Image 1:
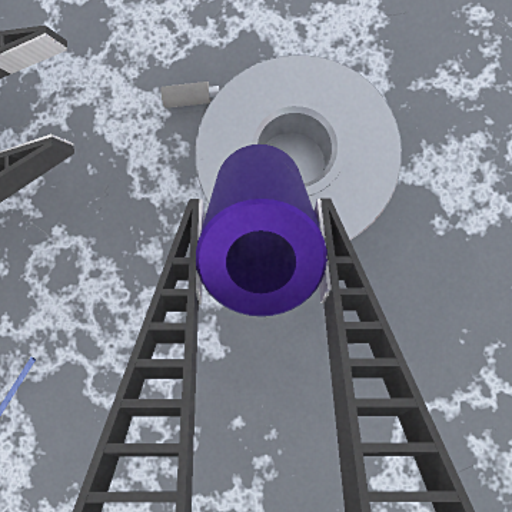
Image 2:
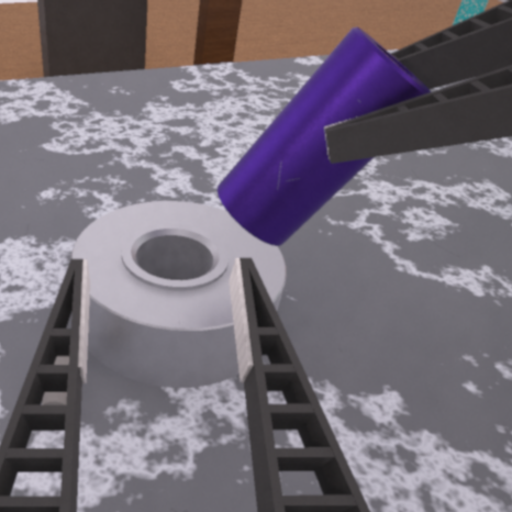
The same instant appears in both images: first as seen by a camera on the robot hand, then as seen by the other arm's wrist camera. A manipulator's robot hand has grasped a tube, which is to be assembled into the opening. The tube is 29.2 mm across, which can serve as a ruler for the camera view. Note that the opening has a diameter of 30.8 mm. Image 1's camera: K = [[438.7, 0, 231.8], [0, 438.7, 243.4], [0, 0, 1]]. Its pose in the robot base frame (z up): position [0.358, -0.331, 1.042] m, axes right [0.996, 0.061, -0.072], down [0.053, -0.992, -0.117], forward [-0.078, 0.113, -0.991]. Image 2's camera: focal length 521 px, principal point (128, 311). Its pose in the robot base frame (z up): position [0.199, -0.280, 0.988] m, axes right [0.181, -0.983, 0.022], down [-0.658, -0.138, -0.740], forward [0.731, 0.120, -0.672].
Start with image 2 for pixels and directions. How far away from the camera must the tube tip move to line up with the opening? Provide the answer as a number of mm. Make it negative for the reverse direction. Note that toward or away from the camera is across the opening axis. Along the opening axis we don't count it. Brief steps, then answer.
Image 2: tip at (251, 213), opening at (175, 252)
Image 1: tip at (258, 187), opening at (294, 146)
Let g be the gap along the axis, d the offset away from image 2's camera, and s the offset to the right in image 2
s ≈ 25.0 mm
In image 2 it looks 15.3 mm out along the axis: 0.81 g + 0.58 d - 0.04 s = 15.3
In image 1 it looks -9.1 mm across the axis (right is positive): 0.99 d + 0.13 s = -9.1
Solving: g = 29.1 mm, d = -12.5 mm
=> 12.5
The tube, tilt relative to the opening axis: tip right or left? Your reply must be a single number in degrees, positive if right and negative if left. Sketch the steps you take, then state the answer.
Tip at (251, 213)
50 mm back along its center line: (374, 83)
If it were straight, that would be at (285, 51)
The difference has a component of 97.6 px right
At about 3.82 px/mm, that's 97.6 / 3.82 = 25.5 mm
Its top leans asin(25.5 / 50) = 31° that way, so its tip points left
=> -31
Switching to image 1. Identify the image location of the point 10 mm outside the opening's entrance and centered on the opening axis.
(296, 138)
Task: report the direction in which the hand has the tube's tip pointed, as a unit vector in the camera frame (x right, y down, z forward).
[0.05, -0.41, 0.91]
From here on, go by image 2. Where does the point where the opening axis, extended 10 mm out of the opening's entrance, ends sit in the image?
(177, 231)
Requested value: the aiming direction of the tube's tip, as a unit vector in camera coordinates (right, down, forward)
[-0.53, 0.59, 0.60]
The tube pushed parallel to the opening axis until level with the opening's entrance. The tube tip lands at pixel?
(237, 281)
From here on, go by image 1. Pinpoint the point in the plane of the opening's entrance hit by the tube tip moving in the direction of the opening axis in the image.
(259, 204)
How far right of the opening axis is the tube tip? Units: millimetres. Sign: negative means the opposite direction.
-11.5
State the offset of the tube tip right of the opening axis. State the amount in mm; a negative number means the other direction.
-11.5
